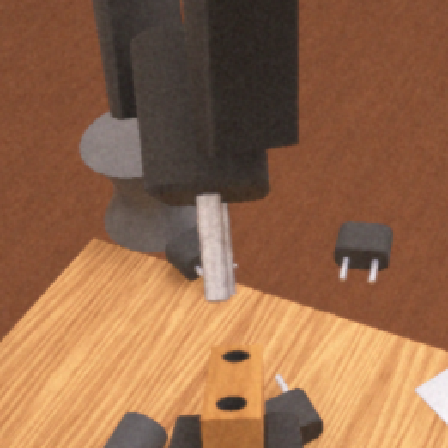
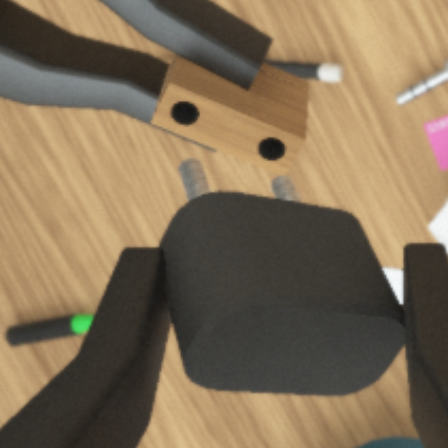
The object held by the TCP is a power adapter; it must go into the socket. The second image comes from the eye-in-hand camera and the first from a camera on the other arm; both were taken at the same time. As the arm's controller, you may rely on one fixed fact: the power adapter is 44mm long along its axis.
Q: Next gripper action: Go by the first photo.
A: Swing the power adapter's tail end 19.4° nearer to the camera, pivoting on its tip. Shift the power adapter 1.2 mm to the right and 2.7 mm nearer to the camera. Then push it straight in.

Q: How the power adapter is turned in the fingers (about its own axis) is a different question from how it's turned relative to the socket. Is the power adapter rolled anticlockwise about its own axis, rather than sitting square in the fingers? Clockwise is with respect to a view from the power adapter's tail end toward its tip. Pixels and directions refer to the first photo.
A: no
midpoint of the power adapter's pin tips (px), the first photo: (222, 299)
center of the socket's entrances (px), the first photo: (234, 378)
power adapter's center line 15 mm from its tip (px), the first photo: (214, 217)
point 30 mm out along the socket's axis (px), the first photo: (224, 226)
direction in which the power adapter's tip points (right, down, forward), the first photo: [0.08, 0.99, 0.12]
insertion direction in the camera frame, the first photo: [0.03, 0.90, 0.44]
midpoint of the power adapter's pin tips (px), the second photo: (236, 174)
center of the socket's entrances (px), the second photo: (228, 131)
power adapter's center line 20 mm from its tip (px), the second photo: (263, 246)
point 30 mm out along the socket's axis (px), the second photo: (211, 222)
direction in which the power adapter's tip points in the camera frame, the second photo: [-0.32, -0.60, 0.73]
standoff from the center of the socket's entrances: 15.2 mm
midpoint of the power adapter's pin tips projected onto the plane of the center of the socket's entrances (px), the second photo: (243, 131)
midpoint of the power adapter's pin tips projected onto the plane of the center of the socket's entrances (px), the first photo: (227, 372)

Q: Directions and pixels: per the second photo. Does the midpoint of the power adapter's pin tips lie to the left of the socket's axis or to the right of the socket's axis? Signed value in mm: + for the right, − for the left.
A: 2.9
